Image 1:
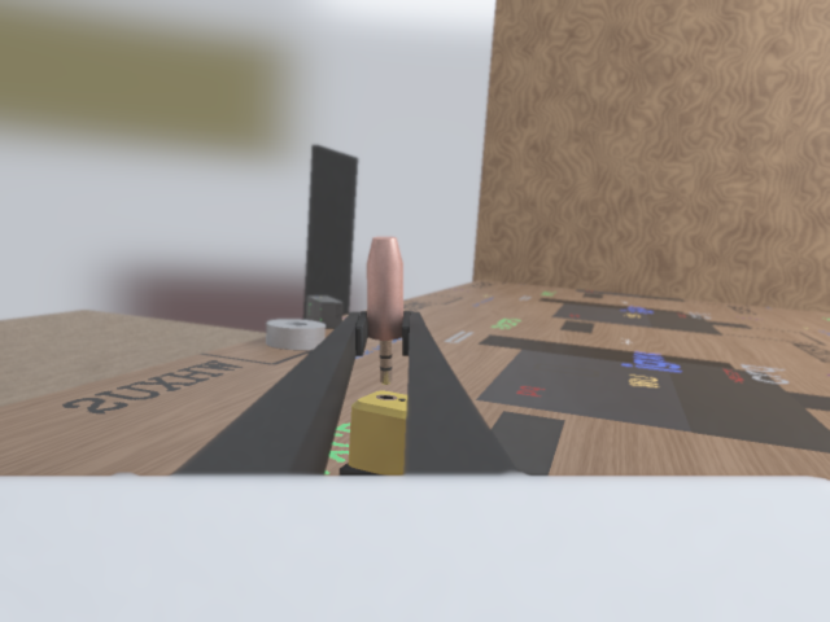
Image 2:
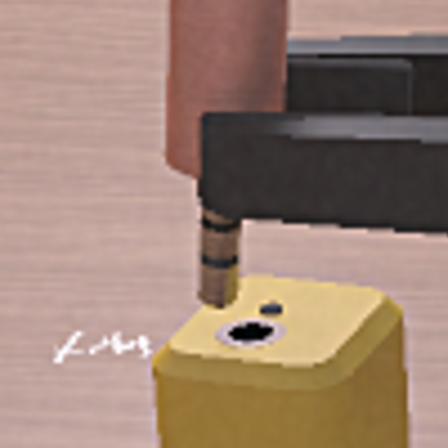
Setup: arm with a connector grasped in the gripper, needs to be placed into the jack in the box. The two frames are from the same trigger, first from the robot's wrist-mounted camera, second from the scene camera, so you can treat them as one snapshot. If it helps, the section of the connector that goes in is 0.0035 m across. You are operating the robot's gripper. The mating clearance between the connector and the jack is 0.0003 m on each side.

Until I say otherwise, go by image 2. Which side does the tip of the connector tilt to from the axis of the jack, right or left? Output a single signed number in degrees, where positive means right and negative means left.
-6

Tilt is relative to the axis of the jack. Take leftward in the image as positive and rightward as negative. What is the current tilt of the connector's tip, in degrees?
6°
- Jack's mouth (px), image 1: x=386, y=397
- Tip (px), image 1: x=386, y=383
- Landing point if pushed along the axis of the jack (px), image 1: x=385, y=394
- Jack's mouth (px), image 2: x=250, y=333
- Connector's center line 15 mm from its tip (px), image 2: x=223, y=147
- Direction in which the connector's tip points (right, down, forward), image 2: [-0.11, 0.88, 0.46]

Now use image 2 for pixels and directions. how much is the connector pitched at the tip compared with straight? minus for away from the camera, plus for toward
-4°

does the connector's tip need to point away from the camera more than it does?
no
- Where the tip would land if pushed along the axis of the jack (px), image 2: x=220, y=337
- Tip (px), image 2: x=218, y=302

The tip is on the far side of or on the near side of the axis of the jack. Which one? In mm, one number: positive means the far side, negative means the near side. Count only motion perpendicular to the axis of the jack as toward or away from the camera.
-0.6

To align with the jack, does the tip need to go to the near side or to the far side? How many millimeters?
0.6 mm to the far side
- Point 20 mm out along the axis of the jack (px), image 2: x=236, y=122
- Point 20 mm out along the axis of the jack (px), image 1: x=391, y=327
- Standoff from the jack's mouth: 3.5 mm
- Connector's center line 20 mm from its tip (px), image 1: x=385, y=315

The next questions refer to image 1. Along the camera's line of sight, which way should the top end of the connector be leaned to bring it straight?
Away from the camera

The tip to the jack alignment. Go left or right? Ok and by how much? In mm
0.5 mm right
